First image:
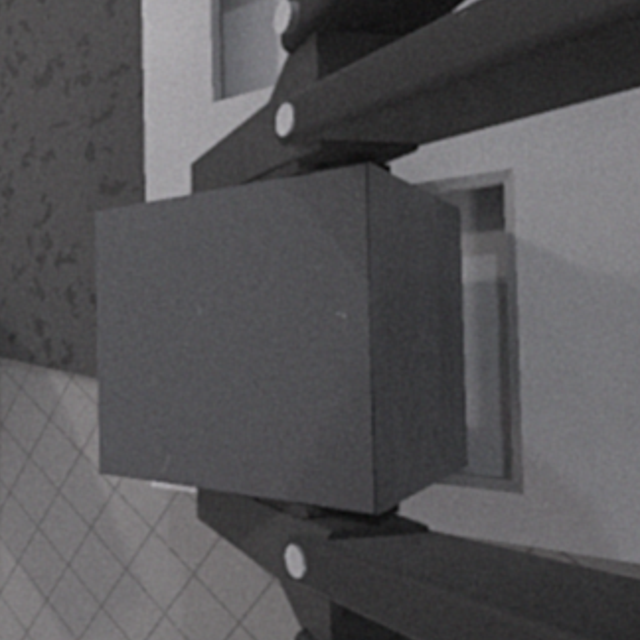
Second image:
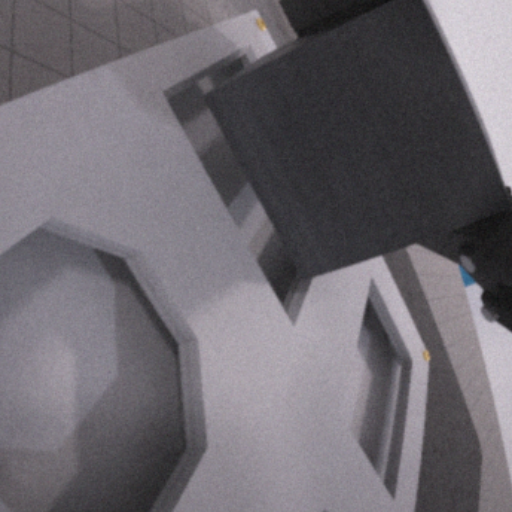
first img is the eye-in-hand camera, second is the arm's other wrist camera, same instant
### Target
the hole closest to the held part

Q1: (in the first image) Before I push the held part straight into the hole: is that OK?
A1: Yes. It's lined up and straight, so slide it straight in.
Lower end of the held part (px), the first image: (334, 338)
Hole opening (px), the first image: (351, 333)
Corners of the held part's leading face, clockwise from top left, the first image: (228, 237), (460, 208), (468, 465), (232, 442)
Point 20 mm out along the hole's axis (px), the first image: (313, 333)
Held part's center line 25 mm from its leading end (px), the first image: (283, 338)
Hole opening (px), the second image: (269, 165)
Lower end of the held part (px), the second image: (282, 154)
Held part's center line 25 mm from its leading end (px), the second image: (366, 118)
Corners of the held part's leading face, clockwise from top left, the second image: (201, 95), (264, 54), (336, 194), (302, 280)
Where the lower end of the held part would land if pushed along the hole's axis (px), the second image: (270, 159)
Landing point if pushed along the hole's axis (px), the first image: (340, 338)
